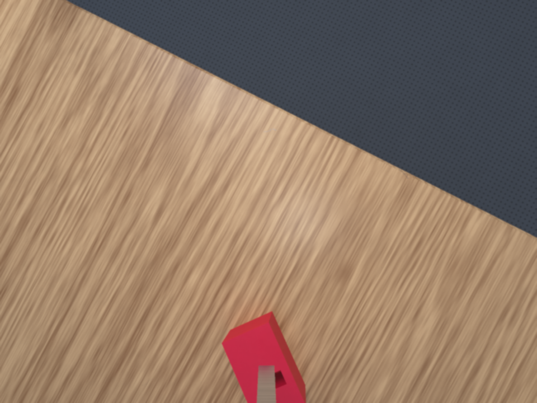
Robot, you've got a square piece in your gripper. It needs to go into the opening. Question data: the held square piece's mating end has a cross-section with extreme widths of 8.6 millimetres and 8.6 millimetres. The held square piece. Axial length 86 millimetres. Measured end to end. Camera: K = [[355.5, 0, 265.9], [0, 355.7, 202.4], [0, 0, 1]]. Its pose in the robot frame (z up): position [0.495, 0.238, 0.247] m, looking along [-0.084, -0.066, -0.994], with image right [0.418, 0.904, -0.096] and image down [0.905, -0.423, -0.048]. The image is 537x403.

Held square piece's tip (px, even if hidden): (266, 372)
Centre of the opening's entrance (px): (276, 379)
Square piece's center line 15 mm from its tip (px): (266, 386)
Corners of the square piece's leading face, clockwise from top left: (259, 366), (273, 366), (273, 379), (259, 379)
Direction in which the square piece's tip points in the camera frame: [0.00, 0.00, 1.00]
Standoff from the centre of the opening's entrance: 0.0200 m
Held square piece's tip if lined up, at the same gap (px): (274, 396)
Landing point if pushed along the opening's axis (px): (269, 358)

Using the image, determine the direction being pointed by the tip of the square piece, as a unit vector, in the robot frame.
[-0.08, -0.07, -0.99]

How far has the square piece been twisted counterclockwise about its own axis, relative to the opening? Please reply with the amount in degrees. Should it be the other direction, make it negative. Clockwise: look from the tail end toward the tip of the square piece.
-25

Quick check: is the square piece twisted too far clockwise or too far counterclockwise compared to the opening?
clockwise

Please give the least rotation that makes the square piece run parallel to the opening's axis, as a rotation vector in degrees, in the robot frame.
[4, -5, 0]

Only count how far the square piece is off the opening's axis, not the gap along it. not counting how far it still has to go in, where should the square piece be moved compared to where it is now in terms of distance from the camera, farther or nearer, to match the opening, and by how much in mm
farther, 11.3 mm

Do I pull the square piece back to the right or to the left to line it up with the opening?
right

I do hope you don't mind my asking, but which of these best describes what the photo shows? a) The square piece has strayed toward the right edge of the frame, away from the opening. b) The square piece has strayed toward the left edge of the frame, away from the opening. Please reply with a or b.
b

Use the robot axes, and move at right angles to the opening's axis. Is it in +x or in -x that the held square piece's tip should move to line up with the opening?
+x

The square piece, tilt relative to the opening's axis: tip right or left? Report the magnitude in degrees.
Left, 6°

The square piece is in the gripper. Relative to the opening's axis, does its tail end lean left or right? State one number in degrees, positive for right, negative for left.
6
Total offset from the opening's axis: 0.0131 m
